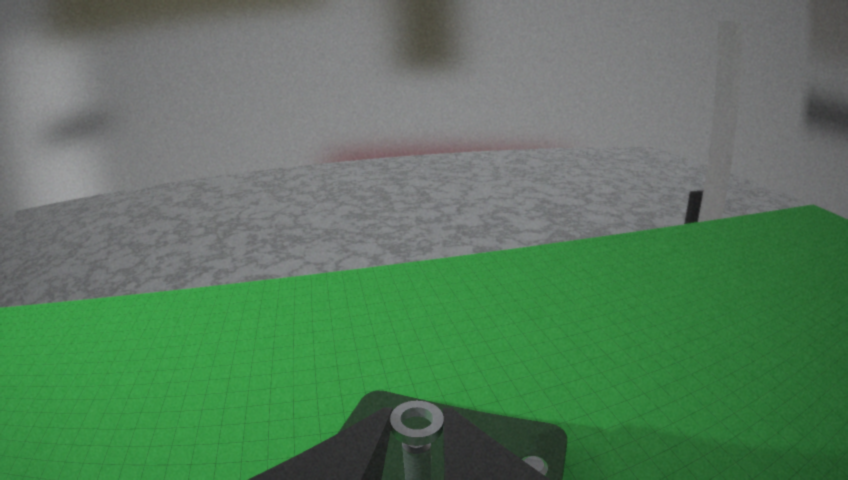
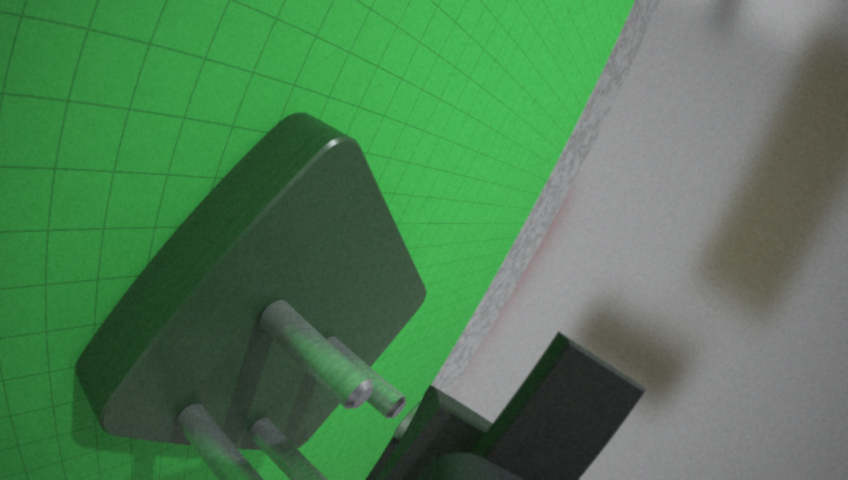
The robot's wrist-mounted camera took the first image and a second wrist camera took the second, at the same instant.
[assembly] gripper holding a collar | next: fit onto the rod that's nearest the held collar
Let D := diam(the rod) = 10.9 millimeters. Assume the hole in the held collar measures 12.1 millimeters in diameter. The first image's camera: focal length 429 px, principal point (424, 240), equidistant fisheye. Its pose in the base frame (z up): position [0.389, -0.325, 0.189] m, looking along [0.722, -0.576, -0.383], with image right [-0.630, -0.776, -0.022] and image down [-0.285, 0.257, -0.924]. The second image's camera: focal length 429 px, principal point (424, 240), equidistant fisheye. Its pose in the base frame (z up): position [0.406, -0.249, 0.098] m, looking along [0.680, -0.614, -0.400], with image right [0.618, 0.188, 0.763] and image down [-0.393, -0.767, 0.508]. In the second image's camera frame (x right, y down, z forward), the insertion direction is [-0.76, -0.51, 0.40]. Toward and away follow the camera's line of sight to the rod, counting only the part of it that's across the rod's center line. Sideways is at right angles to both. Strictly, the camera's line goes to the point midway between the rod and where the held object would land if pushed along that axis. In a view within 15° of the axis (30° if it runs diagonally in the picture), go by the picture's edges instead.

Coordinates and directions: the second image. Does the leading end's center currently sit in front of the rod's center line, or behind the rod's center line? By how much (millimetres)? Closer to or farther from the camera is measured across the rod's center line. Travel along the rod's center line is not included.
behind, 2.8 mm

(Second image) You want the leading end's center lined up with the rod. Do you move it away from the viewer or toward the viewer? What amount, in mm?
toward, 2.8 mm

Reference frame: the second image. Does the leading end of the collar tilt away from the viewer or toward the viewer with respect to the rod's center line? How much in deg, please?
toward, 2 degrees

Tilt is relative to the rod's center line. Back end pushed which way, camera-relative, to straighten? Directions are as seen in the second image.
Toward the camera.

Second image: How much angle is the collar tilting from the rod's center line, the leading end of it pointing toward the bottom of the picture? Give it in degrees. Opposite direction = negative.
-1

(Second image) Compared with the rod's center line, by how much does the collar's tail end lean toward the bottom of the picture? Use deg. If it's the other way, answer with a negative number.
1
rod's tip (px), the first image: (416, 440)
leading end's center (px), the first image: (416, 427)
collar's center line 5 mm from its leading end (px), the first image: (416, 418)
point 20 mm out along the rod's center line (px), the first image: (414, 403)
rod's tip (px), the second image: (399, 410)
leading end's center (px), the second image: (410, 416)
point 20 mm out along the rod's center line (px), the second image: (441, 444)
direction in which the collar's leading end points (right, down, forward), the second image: [-0.76, -0.54, 0.37]
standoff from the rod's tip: 4.3 mm
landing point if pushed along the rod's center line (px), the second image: (401, 409)
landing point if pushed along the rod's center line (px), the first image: (417, 434)

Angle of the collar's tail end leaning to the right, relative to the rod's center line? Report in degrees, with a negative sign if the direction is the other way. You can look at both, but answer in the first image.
2
